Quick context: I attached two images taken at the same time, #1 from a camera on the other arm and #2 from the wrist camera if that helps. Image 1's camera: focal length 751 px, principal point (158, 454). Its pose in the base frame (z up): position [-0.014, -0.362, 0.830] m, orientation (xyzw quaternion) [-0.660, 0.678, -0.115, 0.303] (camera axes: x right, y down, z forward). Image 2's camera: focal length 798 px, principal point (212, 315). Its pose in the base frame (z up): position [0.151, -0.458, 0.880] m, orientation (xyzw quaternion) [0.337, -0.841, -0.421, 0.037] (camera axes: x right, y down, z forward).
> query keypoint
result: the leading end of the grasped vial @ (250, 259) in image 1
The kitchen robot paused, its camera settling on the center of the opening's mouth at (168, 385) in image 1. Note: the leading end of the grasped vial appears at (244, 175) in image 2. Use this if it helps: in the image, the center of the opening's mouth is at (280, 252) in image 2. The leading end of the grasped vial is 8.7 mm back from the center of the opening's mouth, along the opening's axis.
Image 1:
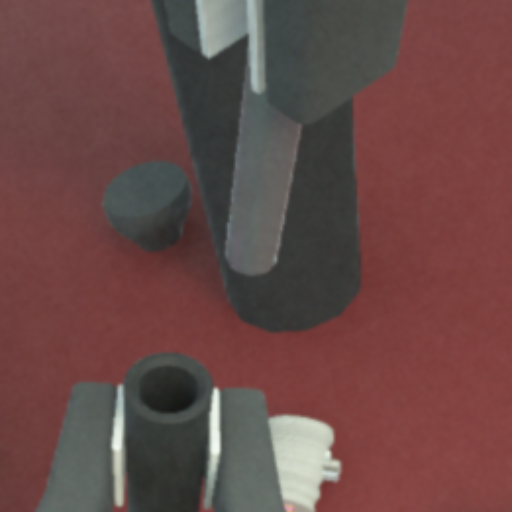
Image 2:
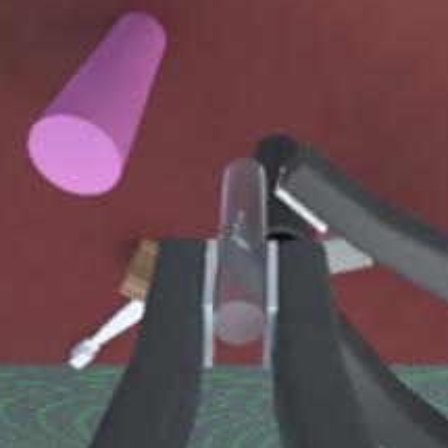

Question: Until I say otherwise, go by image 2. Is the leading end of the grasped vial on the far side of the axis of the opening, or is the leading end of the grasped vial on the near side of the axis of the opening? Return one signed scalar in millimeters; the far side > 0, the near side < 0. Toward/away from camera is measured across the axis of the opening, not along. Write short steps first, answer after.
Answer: Image 2: tip at (244, 175), opening at (280, 252)
Image 1: tip at (250, 259), opening at (168, 385)
Let g be the gap along the axis, d the offset away from image 2's camera, and s the offset to the right in image 2
s ≈ -8.7 mm
In image 2 it looks -18.6 mm out along the axis: 0.53 g + 0.85 d + 0.03 s = -18.6
In image 1 it looks 24.2 mm out along the axis: 0.64 g - 0.51 d - 0.58 s = 24.2
Solving: g = 8.5 mm, d = -26.9 mm
Answer: -26.9
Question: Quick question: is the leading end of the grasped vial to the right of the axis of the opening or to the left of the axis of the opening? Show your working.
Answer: Tip at (244, 175), opening at (280, 252)
Gap along the axis ≈ 8.7 mm
Pushed straight in, it lands at (245, 159)
Its miss has a component of 34.4 px left
Scale that way ≈ 3.94 px/mm
Offset = 34.4 / 3.94 = 8.7 mm
Answer: left
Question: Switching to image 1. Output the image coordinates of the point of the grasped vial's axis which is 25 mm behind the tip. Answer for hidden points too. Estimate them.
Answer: (268, 139)
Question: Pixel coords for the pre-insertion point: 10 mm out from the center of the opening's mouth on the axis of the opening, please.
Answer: (169, 347)
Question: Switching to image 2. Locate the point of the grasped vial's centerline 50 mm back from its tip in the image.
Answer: (240, 295)
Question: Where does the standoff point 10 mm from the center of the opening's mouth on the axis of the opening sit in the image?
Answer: (280, 273)
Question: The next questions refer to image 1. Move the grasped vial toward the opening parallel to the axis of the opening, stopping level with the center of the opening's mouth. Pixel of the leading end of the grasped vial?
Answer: (245, 293)
